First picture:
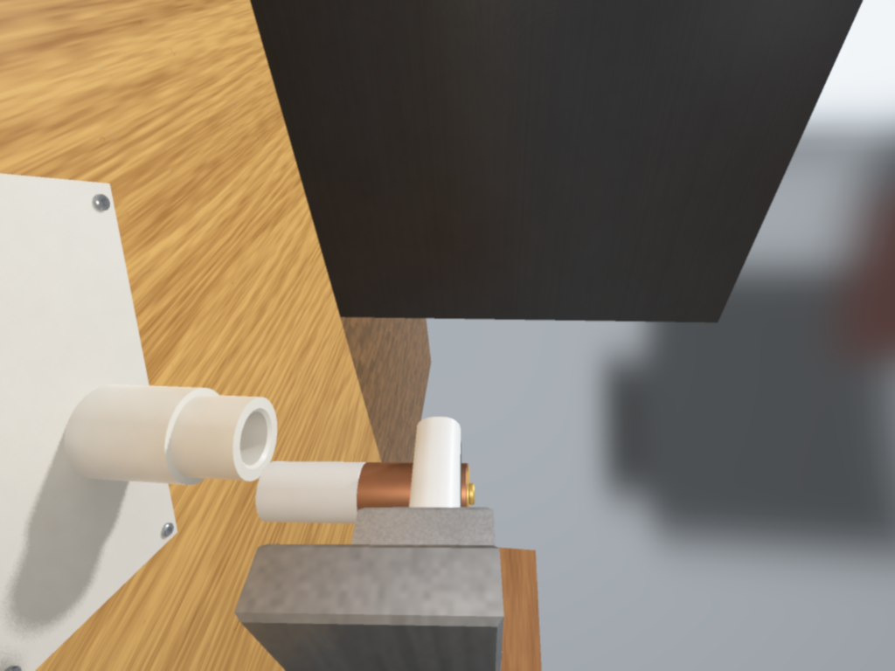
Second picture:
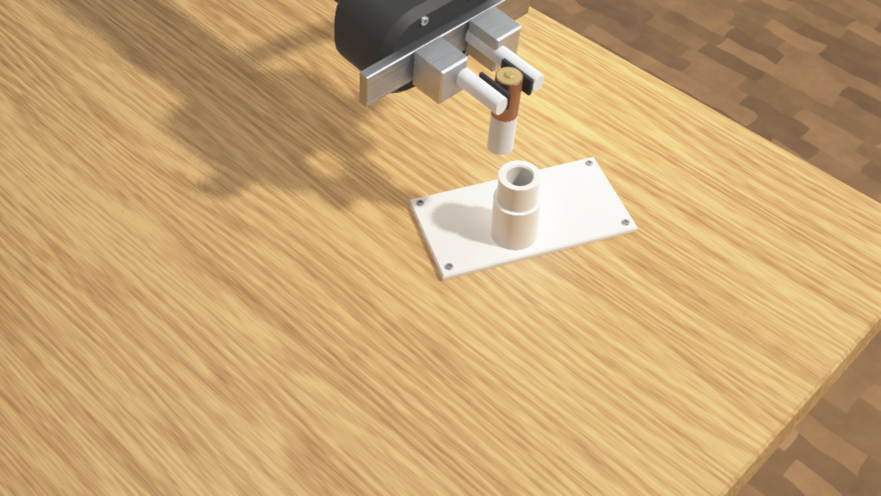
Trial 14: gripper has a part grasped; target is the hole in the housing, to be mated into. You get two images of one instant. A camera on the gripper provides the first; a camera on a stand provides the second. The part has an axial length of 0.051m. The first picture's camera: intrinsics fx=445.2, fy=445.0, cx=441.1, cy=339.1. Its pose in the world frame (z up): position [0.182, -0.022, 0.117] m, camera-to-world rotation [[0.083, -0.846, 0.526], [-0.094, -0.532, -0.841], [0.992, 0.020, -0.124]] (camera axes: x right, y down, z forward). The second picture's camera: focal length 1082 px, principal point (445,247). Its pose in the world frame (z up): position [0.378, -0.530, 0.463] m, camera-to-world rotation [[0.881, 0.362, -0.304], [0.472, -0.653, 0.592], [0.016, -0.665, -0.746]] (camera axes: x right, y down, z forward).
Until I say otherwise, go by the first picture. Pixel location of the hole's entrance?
(257,438)
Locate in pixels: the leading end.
(269,491)
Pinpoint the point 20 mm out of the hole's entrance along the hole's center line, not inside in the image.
(325,441)
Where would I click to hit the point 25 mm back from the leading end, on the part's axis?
(366,492)
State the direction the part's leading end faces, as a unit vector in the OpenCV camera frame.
[-0.99, 0.02, 0.10]
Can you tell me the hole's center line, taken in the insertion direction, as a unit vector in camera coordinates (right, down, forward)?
[-0.99, -0.02, 0.12]
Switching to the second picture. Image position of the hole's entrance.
(519,175)
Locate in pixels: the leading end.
(499,146)
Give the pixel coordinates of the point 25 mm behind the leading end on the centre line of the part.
(504,112)
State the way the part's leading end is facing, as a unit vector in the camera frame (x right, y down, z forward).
[-0.06, 0.65, 0.76]
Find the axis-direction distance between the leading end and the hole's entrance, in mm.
10.4
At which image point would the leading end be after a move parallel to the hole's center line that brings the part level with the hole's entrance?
(498,160)
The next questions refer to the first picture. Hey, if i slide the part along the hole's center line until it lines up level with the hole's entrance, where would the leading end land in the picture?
(230,488)
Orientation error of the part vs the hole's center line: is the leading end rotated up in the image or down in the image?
Down
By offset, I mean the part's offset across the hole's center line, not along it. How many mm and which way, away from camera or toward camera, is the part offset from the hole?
8.9 mm toward the camera.
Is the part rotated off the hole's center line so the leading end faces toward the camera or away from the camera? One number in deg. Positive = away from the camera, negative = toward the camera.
-0.7
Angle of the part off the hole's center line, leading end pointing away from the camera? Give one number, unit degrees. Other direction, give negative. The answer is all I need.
-0.7
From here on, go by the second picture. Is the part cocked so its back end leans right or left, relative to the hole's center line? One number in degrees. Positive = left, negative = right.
-2.5
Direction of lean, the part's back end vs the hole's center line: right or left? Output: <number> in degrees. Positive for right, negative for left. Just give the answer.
2.5
